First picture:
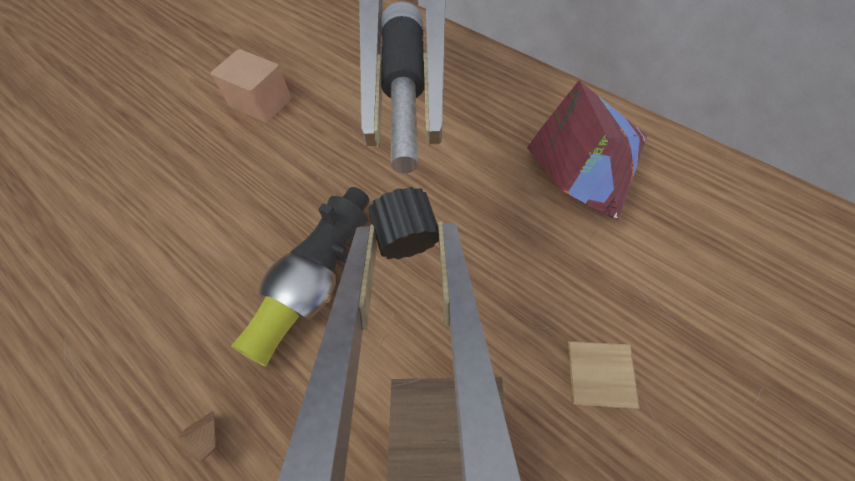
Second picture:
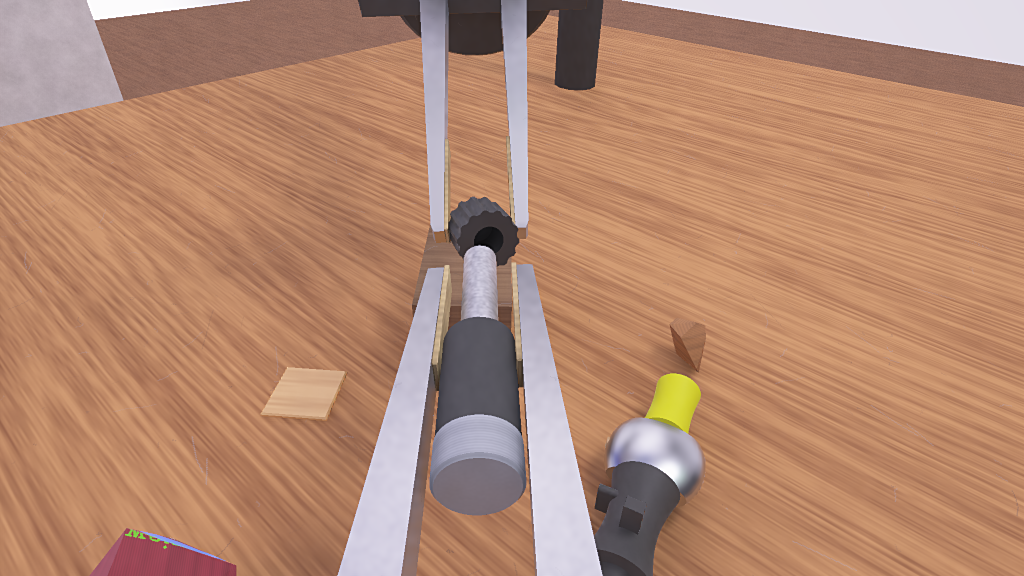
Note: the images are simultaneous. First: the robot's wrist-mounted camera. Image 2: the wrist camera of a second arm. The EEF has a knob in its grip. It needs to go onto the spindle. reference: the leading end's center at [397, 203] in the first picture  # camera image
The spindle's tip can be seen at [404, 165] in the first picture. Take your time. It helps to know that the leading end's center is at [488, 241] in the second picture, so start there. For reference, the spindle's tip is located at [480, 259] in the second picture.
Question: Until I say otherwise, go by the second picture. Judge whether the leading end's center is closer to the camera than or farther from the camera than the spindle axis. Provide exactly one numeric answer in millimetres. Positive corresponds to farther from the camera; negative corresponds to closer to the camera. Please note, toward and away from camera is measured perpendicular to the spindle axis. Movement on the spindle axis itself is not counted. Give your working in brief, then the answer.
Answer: The second picture: leading end at [488, 241], spindle at [480, 259]
The first picture: leading end at [397, 203], spindle at [404, 165]
Let g be the gap along the axis, d the offset away from the second picture's camera, and s the offset to the right in the second picture
s ≈ 2.4 mm
In the second picture it looks 5.2 mm out along the axis: 0.52 g - 0.85 d + 0.01 s = 5.2
In the first picture it looks 11.2 mm out along the axis: 0.78 g + 0.62 d + 0.07 s = 11.2
Solving: g = 12.8 mm, d = 1.7 mm
Final answer: 1.7
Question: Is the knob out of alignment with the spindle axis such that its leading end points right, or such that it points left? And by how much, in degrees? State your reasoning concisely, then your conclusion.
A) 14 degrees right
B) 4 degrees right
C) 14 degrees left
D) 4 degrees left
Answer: Leading end at [488, 241]
10 mm back along its center line: [480, 229]
If it were straight, that would be at [488, 224]
The difference has a component of 8.5 px left
At about 3.4 px/mm, that's 8.5 / 3.4 = 2.5 mm
Its back end leans asin(2.5 / 10) = 14° that way, so its leading end points right
Final answer: A
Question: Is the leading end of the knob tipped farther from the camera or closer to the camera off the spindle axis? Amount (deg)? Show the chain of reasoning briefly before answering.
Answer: Leading end at [488, 241]
10 mm back along its center line: [480, 229]
If it were straight, that would be at [488, 224]
The difference has a component of 4.6 px farther from the camera
At about 3.01 px/mm, that's 4.6 / 3.01 = 1.5 mm
Its back end leans asin(1.5 / 10) = 9° that way, so its leading end points closer to the camera
Final answer: 9 degrees closer
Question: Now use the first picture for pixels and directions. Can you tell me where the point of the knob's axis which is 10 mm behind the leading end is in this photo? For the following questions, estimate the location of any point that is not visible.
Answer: [407, 232]
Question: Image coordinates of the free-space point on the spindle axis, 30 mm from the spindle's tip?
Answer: [405, 251]
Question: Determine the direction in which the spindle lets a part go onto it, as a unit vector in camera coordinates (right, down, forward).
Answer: [-0.04, -0.86, 0.50]
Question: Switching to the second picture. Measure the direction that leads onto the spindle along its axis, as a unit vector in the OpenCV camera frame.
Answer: [0.05, 0.55, -0.83]
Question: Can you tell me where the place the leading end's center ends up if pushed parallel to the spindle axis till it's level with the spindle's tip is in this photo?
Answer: [489, 265]
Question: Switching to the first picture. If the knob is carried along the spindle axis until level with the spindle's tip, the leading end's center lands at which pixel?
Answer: [397, 169]
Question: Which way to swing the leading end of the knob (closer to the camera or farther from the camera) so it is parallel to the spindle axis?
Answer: farther
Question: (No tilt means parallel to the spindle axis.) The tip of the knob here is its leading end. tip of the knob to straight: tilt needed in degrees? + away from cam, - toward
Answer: +7°
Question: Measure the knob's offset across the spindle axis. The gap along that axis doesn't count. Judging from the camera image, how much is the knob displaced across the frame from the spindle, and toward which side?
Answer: 2.1 mm toward the left
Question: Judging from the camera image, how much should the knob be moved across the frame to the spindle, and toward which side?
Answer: 2.1 mm toward the right
